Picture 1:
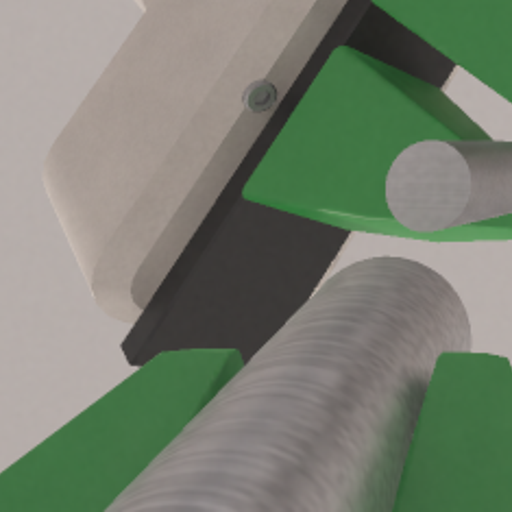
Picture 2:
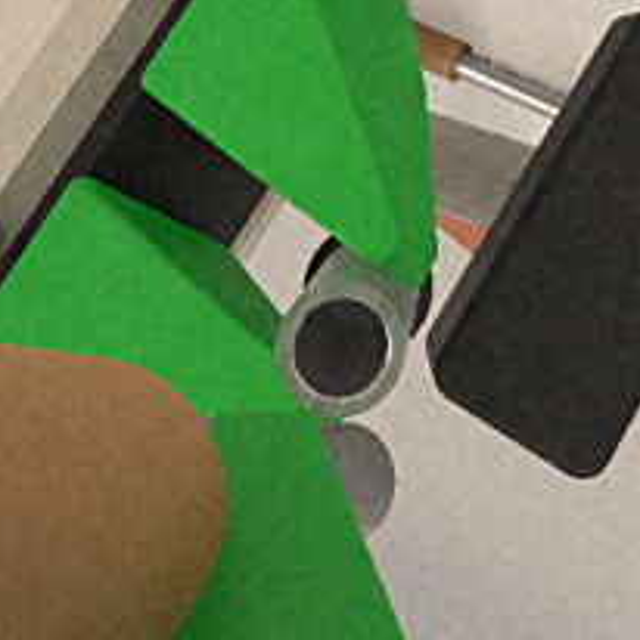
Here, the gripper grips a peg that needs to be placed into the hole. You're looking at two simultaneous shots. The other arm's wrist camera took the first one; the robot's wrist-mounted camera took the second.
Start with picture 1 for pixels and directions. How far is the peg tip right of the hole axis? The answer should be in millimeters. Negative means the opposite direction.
-2.8
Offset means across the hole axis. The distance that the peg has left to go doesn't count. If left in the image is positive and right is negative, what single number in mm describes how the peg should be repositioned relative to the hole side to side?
-2.8 mm
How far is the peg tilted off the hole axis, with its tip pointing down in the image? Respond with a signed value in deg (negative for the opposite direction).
-11
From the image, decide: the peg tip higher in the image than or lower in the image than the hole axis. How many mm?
Higher, 4.1 mm
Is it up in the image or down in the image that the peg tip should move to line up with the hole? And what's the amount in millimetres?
Down, 4.1 mm
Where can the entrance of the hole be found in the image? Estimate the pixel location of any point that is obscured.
(384,344)
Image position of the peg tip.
(428,185)
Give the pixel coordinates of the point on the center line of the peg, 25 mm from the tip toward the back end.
(507,177)
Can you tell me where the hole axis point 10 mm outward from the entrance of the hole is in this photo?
(421,290)
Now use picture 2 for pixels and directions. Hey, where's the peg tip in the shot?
(339,483)
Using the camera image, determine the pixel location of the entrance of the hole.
(340,348)
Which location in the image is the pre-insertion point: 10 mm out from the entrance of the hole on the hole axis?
(329,371)
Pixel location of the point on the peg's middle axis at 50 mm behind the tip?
(102,527)
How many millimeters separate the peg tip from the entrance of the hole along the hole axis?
24.1 mm
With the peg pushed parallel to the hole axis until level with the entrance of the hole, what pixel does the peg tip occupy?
(363,405)
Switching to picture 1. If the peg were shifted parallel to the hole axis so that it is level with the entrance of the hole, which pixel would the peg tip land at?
(341,278)
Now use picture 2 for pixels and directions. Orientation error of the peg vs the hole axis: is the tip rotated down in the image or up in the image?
Down
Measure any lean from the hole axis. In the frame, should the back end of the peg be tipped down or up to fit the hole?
down
